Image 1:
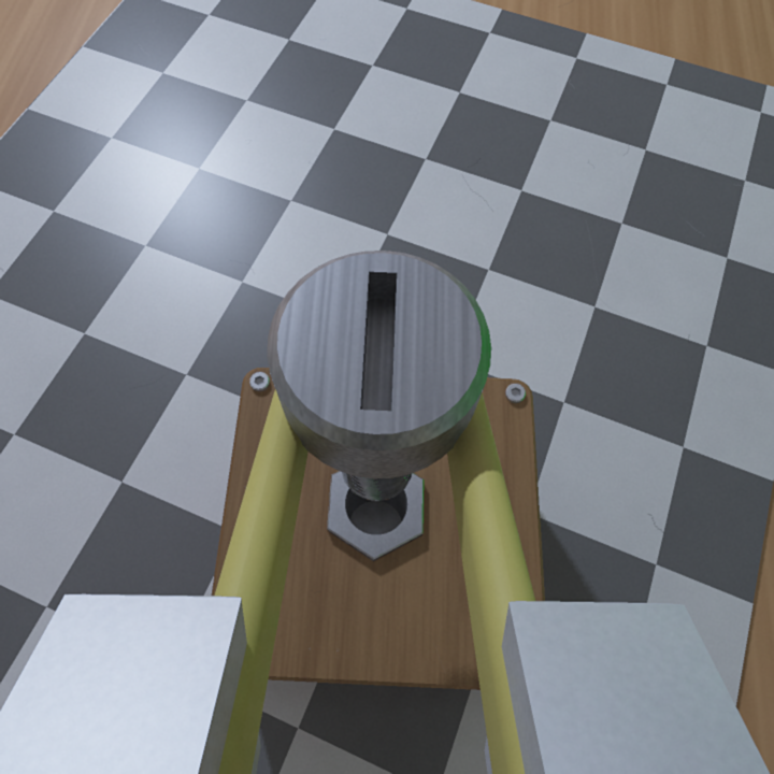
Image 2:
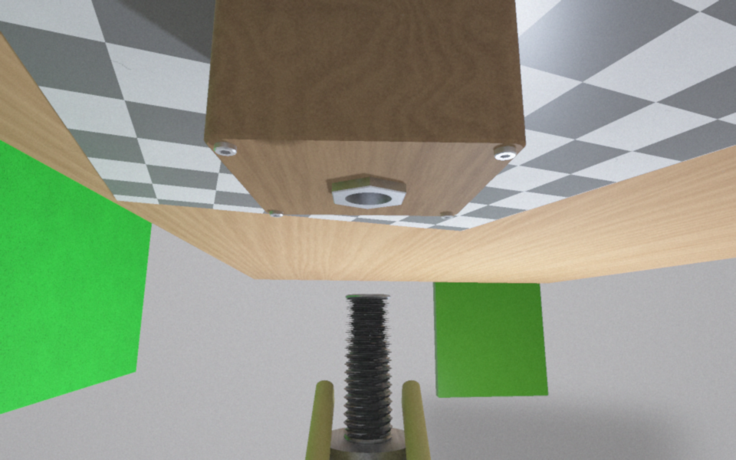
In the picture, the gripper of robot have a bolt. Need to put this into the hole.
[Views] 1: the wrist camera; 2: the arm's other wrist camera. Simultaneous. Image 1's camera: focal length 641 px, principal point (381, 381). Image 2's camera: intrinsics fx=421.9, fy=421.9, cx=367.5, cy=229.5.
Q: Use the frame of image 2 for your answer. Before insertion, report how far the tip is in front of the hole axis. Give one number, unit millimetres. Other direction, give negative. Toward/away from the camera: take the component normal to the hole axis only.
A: 0
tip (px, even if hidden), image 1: (377, 466)
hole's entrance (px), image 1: (376, 503)
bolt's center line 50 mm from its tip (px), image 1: (379, 368)
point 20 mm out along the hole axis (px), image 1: (376, 483)
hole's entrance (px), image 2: (368, 199)
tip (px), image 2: (368, 294)
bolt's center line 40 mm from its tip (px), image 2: (368, 421)
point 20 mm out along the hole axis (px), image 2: (368, 254)
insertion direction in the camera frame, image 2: [0.00, -0.98, 0.20]
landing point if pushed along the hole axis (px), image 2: (368, 199)
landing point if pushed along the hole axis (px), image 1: (376, 503)
